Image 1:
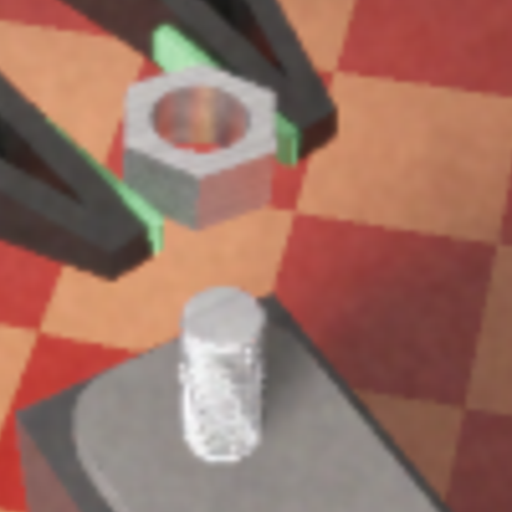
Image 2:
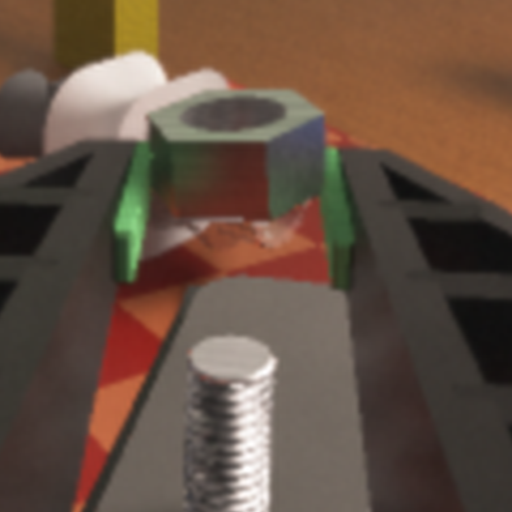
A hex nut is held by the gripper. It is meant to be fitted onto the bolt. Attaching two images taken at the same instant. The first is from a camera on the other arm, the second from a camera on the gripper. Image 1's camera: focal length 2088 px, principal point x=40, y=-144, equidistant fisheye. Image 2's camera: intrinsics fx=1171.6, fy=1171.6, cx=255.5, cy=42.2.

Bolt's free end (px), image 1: x=222, y=316
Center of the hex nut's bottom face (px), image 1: x=195, y=175
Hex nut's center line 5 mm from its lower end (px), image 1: x=199, y=133
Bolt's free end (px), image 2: x=231, y=356
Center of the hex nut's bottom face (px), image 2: x=239, y=191
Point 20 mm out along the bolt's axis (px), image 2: x=239, y=144
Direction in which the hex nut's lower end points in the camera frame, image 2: [0.06, 0.96, 0.26]
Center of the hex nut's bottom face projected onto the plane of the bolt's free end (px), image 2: x=232, y=375
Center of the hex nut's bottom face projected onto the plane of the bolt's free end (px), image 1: x=199, y=297
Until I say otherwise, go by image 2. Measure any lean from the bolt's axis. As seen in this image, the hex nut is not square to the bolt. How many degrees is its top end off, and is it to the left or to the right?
6 degrees, to the left
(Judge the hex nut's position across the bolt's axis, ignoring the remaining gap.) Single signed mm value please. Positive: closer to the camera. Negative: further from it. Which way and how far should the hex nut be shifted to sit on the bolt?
-3.2
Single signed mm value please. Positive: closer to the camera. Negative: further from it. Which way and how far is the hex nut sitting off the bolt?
3.2
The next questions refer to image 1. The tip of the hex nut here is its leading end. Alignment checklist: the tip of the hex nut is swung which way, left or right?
left
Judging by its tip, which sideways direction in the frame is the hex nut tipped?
Left
